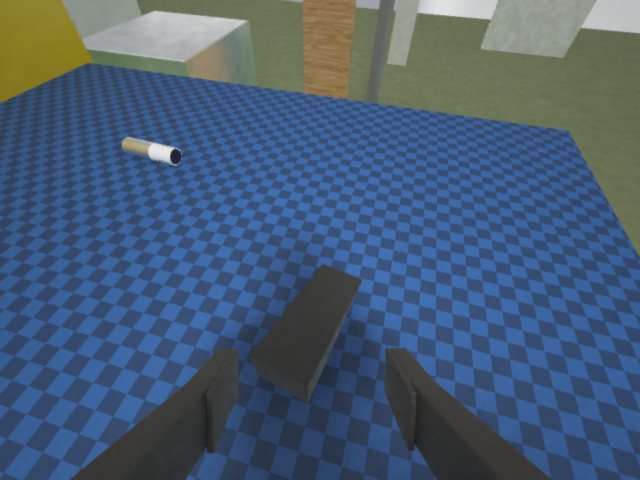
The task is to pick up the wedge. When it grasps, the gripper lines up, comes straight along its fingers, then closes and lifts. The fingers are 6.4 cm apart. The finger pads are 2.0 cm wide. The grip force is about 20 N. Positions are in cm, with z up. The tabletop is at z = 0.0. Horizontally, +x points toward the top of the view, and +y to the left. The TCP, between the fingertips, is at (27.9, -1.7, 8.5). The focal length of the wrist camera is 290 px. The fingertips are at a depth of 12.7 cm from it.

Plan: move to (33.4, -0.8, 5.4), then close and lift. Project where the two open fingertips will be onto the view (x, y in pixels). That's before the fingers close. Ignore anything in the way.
(248, 295) and (348, 295)

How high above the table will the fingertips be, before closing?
5.4 cm

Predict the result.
The fingers miss it, and close on air.

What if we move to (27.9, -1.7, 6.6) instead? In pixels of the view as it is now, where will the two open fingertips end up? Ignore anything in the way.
(246, 384) and (377, 383)

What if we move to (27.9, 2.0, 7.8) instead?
(159, 375) and (301, 374)

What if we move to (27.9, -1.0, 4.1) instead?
(240, 395) and (356, 394)

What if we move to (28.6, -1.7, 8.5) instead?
(241, 354) and (382, 353)
